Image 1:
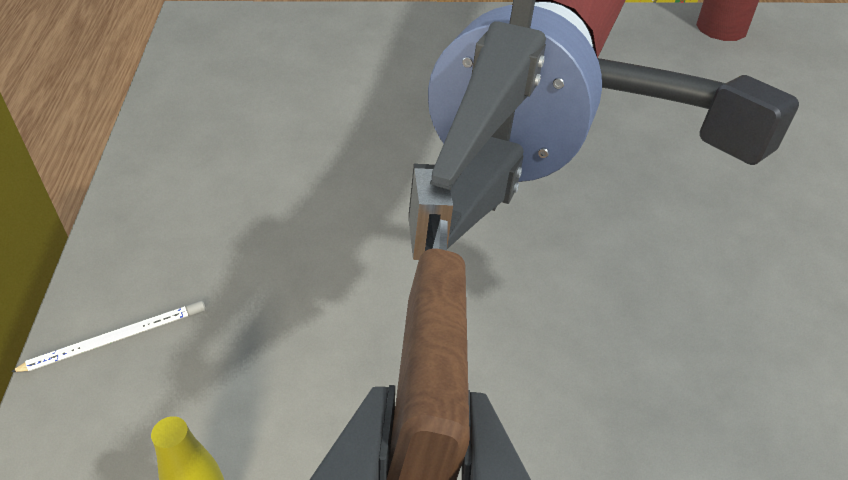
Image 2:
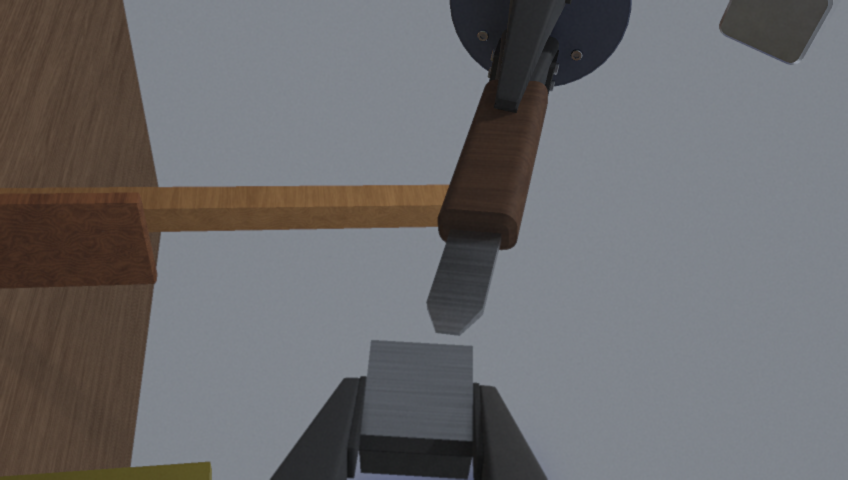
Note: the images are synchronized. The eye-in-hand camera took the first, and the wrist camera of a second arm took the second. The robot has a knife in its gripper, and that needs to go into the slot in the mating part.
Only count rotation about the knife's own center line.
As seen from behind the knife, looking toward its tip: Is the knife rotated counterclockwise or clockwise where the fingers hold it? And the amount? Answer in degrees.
clockwise, 11°
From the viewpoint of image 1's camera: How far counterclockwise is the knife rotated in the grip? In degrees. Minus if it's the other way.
-11
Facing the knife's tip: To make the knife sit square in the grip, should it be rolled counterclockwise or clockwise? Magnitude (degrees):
clockwise, 11°
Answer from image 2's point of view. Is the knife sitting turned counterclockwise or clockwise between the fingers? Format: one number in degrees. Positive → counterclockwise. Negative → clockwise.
11
